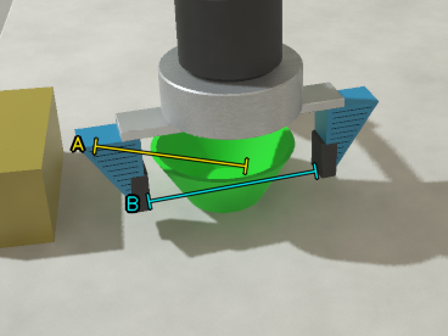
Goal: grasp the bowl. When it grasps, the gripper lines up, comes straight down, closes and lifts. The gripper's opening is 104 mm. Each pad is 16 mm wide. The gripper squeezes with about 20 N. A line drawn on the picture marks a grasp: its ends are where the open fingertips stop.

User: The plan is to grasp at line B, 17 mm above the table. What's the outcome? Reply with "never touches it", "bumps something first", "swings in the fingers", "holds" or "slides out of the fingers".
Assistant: holds
